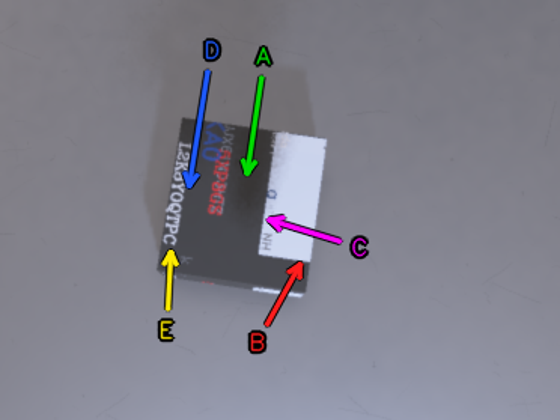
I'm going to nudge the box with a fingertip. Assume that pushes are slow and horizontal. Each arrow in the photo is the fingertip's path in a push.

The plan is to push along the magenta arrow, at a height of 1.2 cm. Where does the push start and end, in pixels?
From [339, 241] to [269, 219]

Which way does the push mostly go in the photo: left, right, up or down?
left

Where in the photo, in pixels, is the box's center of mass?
[242, 209]

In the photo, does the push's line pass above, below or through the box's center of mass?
Through it

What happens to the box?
It slides along with almost no turn.
